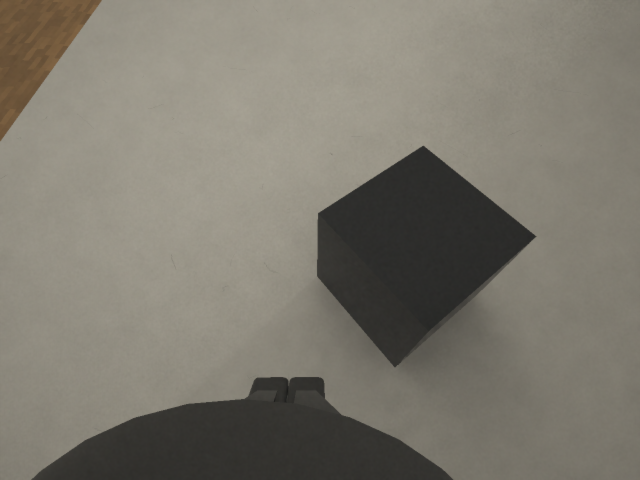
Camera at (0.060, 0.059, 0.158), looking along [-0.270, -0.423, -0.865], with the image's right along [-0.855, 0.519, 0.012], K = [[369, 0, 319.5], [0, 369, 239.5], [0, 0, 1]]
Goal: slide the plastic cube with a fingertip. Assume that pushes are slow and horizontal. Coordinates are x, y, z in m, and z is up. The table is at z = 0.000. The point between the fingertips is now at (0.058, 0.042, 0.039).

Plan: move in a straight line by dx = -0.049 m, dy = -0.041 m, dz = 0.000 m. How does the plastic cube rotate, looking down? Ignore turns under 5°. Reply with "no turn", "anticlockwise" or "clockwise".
clockwise
